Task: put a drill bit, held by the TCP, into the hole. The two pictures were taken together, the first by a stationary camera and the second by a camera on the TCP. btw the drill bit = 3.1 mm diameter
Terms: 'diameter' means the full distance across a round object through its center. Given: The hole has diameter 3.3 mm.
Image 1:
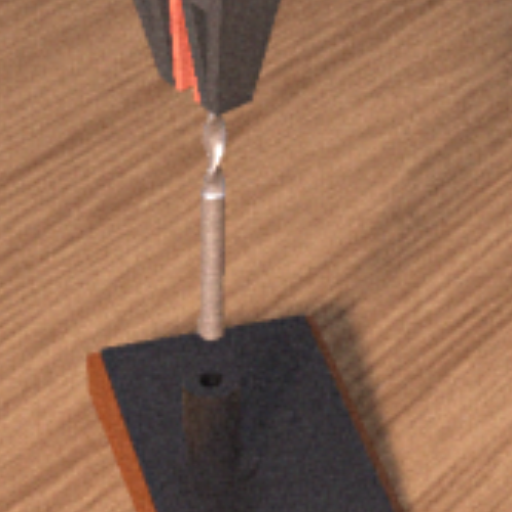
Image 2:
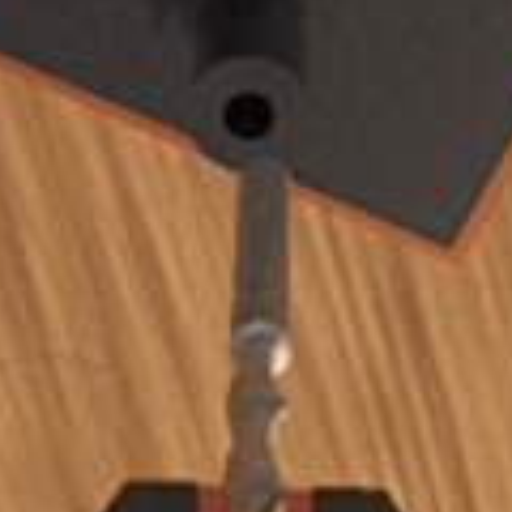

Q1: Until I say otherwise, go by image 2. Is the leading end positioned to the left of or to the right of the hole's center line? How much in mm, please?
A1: Right, 1.1 mm
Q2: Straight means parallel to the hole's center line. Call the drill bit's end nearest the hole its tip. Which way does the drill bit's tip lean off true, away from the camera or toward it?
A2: Away
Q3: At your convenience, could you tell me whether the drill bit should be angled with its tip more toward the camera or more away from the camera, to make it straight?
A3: Toward
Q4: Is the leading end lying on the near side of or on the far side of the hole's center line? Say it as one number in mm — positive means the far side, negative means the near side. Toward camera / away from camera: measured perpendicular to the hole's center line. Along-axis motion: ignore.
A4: +0.3
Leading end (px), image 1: (211, 334)
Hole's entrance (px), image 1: (210, 379)
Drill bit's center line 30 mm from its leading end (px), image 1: (214, 138)
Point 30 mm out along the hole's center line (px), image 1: (202, 193)
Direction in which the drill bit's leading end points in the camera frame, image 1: [-0.10, 0.78, 0.62]
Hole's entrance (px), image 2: (248, 116)
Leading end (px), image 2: (264, 181)
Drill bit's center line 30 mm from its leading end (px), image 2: (257, 425)
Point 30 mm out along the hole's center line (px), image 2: (236, 360)
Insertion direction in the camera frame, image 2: [0.00, -0.55, 0.83]
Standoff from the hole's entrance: 8.4 mm
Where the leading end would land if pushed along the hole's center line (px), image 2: (266, 122)
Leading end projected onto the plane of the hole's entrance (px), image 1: (213, 384)
